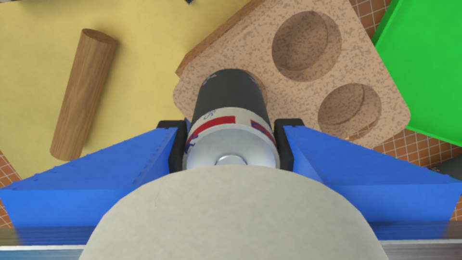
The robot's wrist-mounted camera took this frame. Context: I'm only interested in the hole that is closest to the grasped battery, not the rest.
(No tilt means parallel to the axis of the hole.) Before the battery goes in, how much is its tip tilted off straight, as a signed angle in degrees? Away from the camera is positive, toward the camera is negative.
-2°
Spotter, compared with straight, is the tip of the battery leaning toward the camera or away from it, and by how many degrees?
Toward the camera, 2°
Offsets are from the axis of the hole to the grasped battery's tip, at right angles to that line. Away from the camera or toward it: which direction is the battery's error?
Toward the camera.
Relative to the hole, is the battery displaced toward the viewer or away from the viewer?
Toward the viewer
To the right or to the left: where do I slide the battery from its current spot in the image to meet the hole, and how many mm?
To the right, 2.6 mm
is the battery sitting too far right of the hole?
no
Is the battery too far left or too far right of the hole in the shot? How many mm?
Left, 2.6 mm
